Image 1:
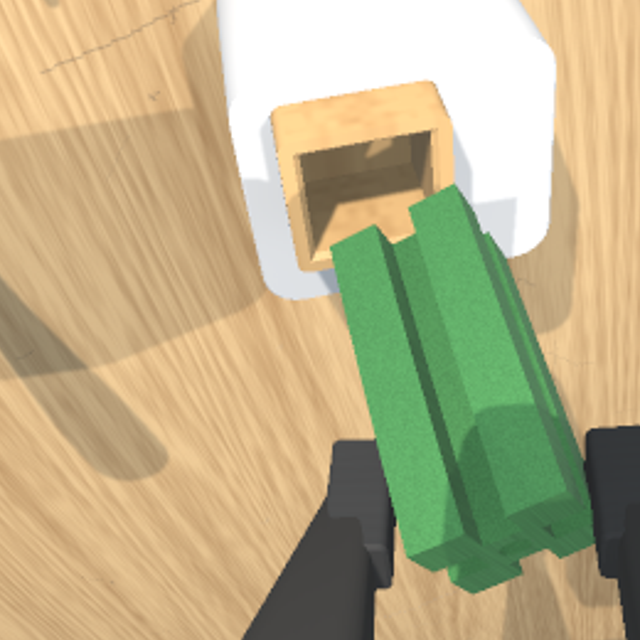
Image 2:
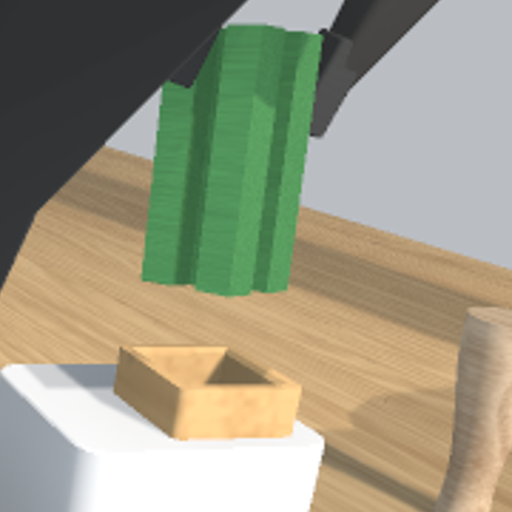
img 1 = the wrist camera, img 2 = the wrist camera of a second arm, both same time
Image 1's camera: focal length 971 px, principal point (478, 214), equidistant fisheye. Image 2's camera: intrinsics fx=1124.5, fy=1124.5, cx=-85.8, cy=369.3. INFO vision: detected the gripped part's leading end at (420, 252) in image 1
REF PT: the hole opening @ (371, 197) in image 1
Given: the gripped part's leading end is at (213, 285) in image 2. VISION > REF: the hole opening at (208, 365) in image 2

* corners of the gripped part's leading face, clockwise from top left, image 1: (329, 246), (454, 183), (505, 256), (391, 312)
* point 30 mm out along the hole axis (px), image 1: (413, 332)
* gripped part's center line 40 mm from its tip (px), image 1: (497, 491)
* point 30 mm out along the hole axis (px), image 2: (236, 220)
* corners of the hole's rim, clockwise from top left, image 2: (138, 349), (225, 349), (282, 382), (189, 384)
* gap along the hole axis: 17.6 mm
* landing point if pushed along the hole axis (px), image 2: (197, 370)
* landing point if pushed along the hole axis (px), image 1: (396, 178)
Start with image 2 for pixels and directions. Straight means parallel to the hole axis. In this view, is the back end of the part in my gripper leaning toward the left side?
Yes
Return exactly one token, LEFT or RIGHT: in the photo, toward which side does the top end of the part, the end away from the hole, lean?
LEFT
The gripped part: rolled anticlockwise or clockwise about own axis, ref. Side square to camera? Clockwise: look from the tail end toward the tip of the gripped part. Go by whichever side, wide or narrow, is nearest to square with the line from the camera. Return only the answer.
clockwise
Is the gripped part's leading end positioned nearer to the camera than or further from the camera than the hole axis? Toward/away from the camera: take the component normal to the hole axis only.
nearer
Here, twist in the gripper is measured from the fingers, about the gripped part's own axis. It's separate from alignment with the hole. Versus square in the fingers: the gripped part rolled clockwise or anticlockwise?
anticlockwise
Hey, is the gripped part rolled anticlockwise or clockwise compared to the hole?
anticlockwise
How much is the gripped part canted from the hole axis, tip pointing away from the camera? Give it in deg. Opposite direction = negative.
-5
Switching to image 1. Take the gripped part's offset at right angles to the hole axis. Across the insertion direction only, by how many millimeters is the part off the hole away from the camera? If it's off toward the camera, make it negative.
-2.2 mm
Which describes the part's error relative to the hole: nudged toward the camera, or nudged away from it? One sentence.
It's nudged toward the camera.
